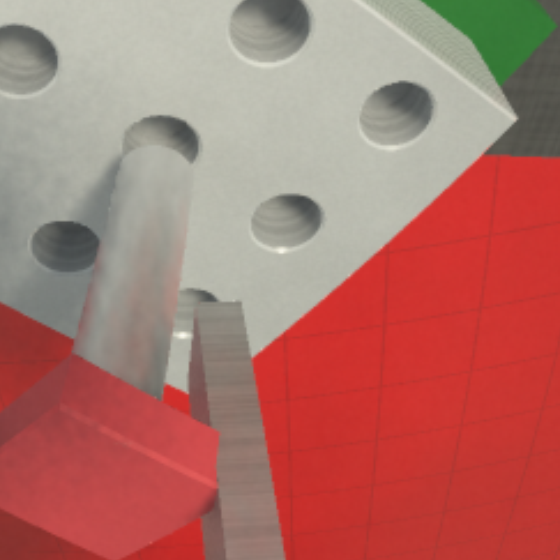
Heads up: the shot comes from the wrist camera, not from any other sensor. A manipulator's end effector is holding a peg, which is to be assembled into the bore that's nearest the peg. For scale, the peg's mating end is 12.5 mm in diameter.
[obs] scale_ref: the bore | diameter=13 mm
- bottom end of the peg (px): (156, 176)
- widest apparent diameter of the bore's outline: 77 px
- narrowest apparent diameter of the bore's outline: 61 px
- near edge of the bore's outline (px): (160, 117)
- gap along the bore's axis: 7.5 mm
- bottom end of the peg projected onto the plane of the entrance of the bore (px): (155, 149)

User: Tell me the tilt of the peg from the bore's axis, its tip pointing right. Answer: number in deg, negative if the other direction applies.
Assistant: 7

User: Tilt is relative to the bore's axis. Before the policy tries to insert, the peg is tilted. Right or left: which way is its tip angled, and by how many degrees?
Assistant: Right, 7 degrees
